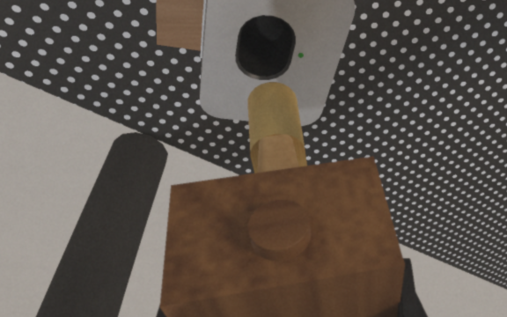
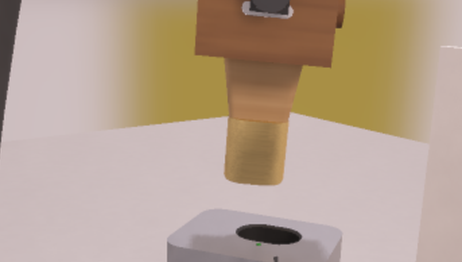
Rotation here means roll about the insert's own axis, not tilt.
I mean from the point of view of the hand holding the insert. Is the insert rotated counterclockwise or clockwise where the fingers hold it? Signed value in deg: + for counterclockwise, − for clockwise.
-1
